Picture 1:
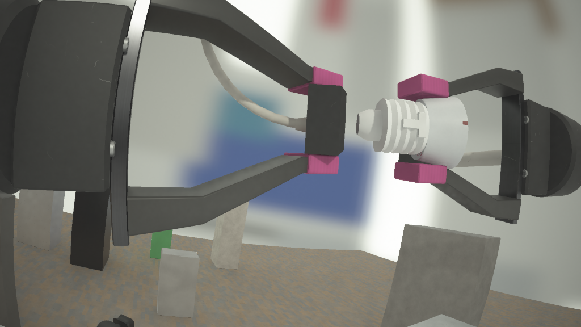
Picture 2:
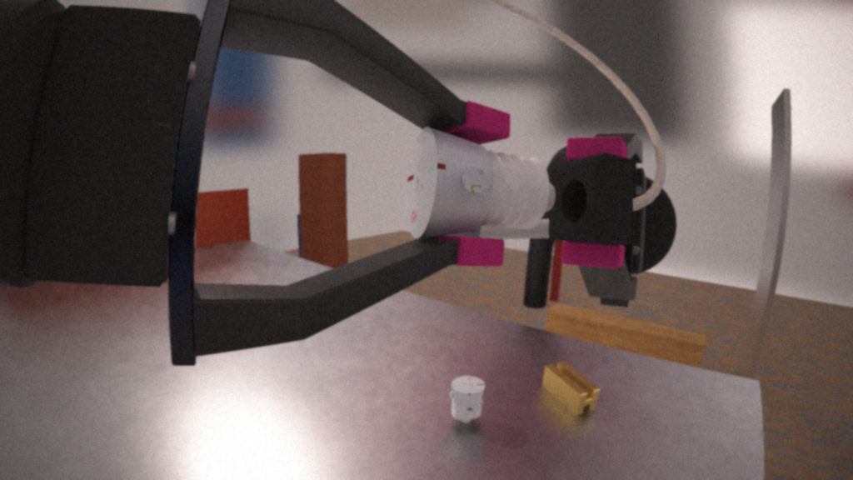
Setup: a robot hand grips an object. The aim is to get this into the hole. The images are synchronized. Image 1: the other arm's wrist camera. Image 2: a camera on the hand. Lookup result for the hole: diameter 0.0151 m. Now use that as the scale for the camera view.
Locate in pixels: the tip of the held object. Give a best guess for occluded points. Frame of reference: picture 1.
(357, 124)

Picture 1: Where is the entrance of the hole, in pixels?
(342, 127)

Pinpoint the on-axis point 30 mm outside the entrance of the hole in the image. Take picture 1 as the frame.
(401, 131)

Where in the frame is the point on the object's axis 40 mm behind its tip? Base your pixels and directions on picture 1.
(437, 131)

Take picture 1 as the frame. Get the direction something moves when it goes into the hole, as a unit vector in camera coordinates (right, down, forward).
[-0.99, -0.07, 0.10]

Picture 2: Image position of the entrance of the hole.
(573, 201)

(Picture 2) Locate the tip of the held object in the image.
(547, 197)

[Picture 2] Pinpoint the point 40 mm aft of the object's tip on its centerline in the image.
(441, 184)

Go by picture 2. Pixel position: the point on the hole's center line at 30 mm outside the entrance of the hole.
(498, 191)

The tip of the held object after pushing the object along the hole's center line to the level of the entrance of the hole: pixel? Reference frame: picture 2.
(562, 199)

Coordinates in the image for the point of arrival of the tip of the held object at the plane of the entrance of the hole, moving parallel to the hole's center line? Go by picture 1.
(343, 123)

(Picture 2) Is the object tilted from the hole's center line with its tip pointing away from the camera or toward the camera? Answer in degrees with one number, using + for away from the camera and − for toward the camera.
0.0

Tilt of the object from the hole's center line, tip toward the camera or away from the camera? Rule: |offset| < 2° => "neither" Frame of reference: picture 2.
neither

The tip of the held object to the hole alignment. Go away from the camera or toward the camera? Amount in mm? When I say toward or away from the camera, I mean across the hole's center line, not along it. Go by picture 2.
Toward, 7 mm

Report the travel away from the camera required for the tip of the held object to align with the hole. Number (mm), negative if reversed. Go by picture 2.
-7
